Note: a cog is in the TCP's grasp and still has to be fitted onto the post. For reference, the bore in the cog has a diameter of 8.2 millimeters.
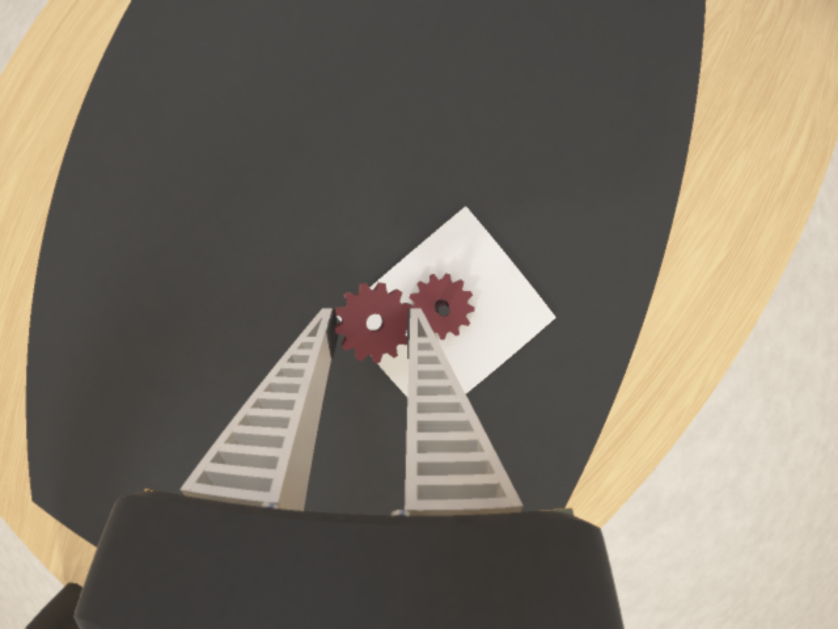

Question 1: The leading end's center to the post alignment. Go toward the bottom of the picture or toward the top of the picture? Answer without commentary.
up

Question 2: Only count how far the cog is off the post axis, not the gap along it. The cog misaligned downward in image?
Yes

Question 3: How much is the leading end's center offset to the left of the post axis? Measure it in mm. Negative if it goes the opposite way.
+33.9

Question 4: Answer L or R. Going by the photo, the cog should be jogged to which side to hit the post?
R

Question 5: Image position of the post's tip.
[444, 310]

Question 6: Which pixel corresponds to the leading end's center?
[372, 321]

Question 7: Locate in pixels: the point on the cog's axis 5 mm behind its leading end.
[374, 322]

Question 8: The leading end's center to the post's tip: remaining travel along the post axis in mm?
Unclear when looking along the axis: roughly 7 to 29 mm. A side view would settle it.
